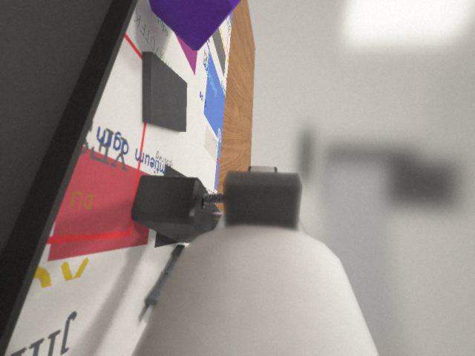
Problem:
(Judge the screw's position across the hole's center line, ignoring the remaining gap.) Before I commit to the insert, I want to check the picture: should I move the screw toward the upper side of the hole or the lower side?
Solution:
Move it toward the lower side in the picture.
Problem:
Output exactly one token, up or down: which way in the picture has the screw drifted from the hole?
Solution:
up
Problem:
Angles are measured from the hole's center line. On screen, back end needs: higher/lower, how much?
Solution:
Lower, 7°
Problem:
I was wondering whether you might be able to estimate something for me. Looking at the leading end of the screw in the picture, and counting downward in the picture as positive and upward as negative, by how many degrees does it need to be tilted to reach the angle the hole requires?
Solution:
-7°
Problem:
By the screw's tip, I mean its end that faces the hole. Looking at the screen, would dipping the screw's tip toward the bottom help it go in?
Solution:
No
